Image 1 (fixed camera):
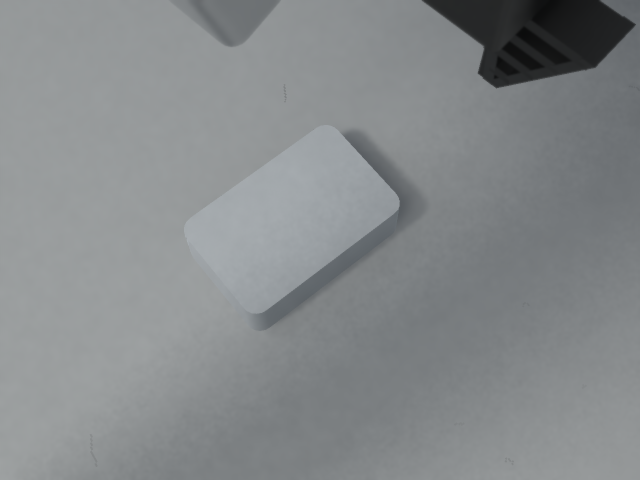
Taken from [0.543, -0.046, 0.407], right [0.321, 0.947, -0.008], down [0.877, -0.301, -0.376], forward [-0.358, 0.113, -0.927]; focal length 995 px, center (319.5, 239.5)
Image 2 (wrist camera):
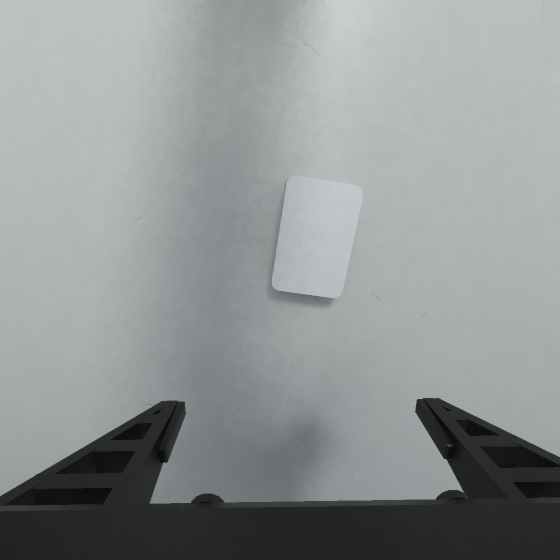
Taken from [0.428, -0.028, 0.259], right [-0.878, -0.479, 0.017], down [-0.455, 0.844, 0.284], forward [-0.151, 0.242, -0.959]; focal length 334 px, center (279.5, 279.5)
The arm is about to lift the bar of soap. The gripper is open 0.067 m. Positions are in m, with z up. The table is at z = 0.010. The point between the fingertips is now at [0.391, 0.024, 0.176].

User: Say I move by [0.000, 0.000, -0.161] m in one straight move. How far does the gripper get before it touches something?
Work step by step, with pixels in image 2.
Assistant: Path of the gripper's tip: [301, 406] to [284, 268]
Height above the table: 0.166 m to 0.005 m
After 0.143 m, a finger hits the bar of soap at [333, 277].
Answer: About 0.143 m

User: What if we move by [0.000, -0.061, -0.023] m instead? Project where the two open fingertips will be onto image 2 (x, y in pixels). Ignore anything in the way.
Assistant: [285, 211] and [497, 211]

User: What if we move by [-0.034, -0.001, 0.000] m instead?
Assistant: [288, 450] and [506, 447]

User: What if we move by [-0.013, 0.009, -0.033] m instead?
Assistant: [226, 384] and [394, 383]

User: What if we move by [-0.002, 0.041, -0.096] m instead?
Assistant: [201, 355] and [314, 354]

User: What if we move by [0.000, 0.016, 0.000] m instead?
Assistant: [163, 447] and [384, 445]

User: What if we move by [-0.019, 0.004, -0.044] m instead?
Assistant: [248, 366] and [404, 365]

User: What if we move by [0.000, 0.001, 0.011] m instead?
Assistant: [172, 437] and [428, 434]

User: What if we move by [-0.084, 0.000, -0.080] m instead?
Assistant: [361, 374] and [480, 373]
